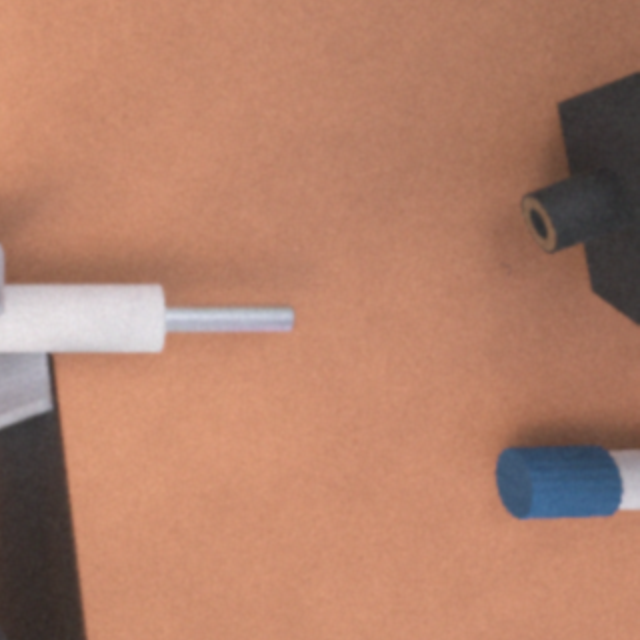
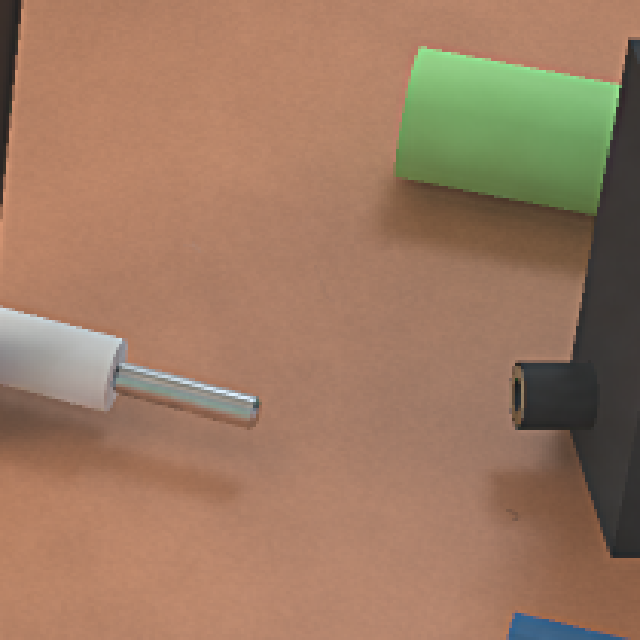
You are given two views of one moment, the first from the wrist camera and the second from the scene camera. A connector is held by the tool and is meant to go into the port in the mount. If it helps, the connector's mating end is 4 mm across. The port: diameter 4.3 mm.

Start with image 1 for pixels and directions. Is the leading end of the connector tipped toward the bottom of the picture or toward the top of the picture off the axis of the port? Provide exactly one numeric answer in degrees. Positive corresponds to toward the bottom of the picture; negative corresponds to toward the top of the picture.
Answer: 20
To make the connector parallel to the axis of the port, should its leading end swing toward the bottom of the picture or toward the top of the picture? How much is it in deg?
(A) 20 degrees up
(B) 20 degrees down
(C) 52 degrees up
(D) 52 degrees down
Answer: A
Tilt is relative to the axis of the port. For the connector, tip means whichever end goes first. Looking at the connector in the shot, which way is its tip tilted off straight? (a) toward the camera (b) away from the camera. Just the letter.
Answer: b
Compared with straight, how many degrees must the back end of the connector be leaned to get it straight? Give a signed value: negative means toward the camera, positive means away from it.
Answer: +13°
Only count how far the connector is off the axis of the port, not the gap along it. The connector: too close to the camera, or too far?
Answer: Too far
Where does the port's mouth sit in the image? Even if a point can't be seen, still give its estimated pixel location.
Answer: x=538, y=223
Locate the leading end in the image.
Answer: x=292, y=317
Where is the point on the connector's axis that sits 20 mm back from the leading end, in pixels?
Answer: x=144, y=318
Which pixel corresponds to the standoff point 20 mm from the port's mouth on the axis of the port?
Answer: x=381, y=282
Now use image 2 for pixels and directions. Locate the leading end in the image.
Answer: x=258, y=414
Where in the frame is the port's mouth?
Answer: x=517, y=395
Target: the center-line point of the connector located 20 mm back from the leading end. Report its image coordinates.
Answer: x=99, y=371
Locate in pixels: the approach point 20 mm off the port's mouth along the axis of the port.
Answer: x=354, y=393
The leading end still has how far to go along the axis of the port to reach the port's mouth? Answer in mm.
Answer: 31.7 mm
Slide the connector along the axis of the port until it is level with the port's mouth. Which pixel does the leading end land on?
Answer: x=517, y=417
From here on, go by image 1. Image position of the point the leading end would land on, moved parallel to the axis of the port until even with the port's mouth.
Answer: x=532, y=228
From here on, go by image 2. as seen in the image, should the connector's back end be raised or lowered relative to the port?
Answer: it should be lowered.
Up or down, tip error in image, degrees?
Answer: Down 14°
